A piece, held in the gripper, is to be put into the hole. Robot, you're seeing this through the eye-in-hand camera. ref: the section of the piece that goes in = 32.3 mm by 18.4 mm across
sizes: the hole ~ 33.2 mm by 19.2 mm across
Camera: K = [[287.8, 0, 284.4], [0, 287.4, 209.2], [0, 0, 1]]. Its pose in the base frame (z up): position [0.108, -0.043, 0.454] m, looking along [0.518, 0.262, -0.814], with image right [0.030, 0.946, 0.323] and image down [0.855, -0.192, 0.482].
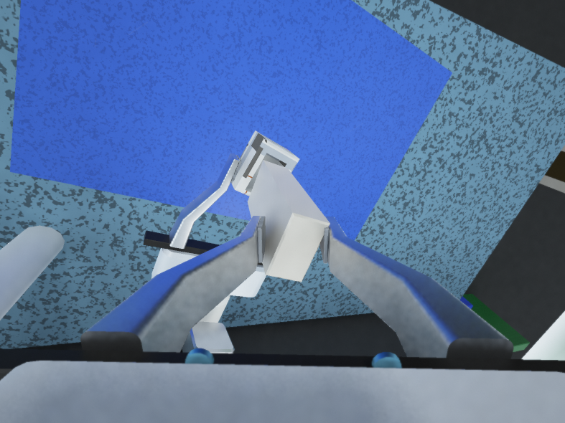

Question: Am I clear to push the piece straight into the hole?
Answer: Not yet. Swing the piece's rear end 7.7° right and 3.8° down in the image, pivoting on its leading end. Roll it 10.2° clockwise, as seen from its rear end. Move the piece 5 mm right and 3 mm down in the image. Then push it straight in.

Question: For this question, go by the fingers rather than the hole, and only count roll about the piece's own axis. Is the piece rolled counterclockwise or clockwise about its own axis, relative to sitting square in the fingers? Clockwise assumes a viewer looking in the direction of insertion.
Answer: Clockwise

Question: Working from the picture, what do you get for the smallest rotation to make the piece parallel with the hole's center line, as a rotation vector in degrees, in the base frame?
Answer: [-7, 4, 0]

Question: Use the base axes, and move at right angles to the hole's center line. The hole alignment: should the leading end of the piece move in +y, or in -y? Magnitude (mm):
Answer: +y, 5 mm

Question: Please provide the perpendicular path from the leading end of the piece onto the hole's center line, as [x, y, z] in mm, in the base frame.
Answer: [3.0, 5.2, 0.0]

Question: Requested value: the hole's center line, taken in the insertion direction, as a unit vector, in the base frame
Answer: [0.03, -0.02, -1.00]

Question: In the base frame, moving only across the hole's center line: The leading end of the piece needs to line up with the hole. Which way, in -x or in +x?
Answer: +x
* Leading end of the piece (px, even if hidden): (267, 184)
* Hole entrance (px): (265, 176)
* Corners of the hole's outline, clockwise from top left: (266, 152), (286, 163), (265, 199), (244, 190)
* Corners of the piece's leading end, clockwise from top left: (263, 161), (285, 168), (270, 206), (248, 200)
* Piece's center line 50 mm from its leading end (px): (281, 215)
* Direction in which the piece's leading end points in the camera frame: [-0.21, -0.41, 0.89]
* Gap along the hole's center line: 21 mm
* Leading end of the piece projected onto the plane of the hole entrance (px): (259, 174)
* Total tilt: 8.6°
